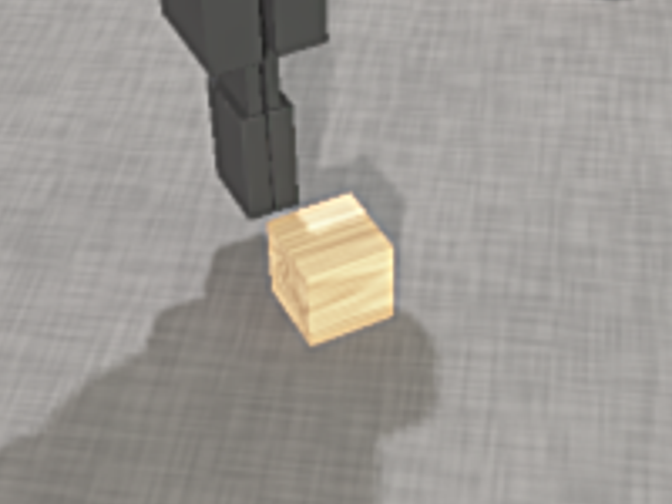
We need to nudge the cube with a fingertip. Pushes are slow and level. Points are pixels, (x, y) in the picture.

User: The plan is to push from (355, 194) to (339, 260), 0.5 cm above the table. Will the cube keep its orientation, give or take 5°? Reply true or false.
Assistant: false
